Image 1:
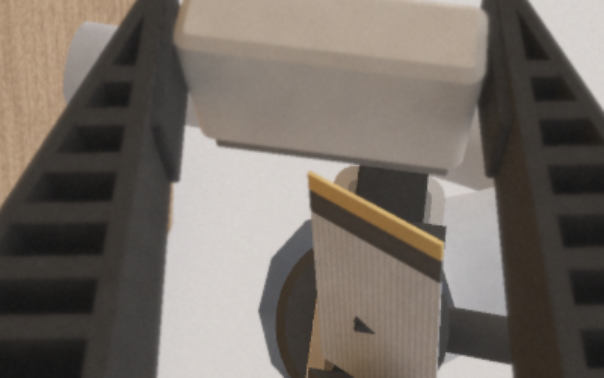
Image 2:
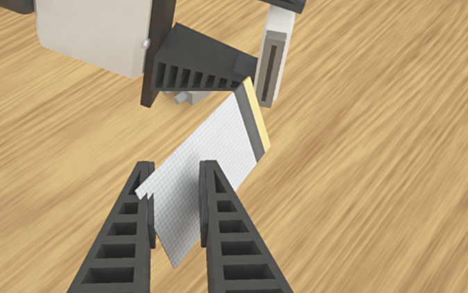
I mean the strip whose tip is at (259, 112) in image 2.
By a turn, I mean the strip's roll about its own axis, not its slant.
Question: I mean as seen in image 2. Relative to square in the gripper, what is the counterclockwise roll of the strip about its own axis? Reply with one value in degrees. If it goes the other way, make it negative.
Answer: 24
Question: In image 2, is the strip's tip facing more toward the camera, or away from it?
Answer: Away
